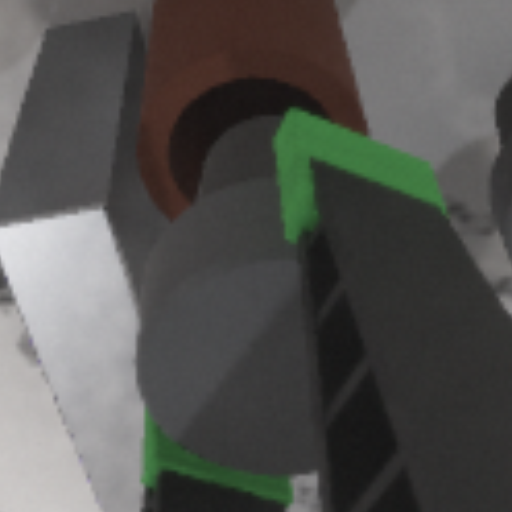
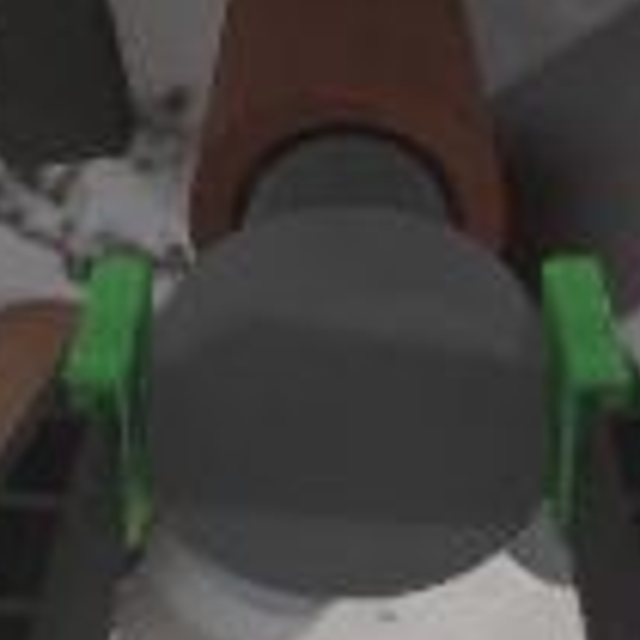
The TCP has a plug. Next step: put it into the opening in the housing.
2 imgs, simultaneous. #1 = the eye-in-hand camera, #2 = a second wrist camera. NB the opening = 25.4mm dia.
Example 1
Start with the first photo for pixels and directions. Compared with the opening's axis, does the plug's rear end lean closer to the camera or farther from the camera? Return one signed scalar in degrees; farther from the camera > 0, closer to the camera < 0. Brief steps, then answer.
If it were straight, the plug would be seen about 32° from end-on
It's seen about 32° from end-on
Its rear end leans 32 - 32 = 0°
=> 0
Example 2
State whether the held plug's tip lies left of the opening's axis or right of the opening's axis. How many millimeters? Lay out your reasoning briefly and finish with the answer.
Tip at (272, 176), opening at (253, 154)
Gap along the axis ≈ 3.9 mm
Pushed straight in, it lands at (271, 162)
Its miss has a component of 17.0 px right
Scale that way ≈ 6.8 px/mm
Offset = 17.0 / 6.8 = 2.5 mm
=> Right, 2.5 mm
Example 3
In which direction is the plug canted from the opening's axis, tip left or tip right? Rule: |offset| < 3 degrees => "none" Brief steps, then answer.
Tip at (272, 176)
30 mm back along its center line: (284, 306)
If it were straight, that would be at (284, 306)
The difference has a component of 0.0 px left
At about 8.23 px/mm, that's 0.0 / 8.23 = 0.0 mm
Its rear end leans asin(0.0 / 30) = 0° that way
=> none
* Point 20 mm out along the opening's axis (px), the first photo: (259, 232)
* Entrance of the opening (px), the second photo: (346, 223)
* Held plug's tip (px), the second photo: (347, 218)
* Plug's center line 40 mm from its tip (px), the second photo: (347, 445)
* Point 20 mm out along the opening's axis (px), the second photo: (346, 322)
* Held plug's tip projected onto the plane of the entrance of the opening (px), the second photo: (347, 200)
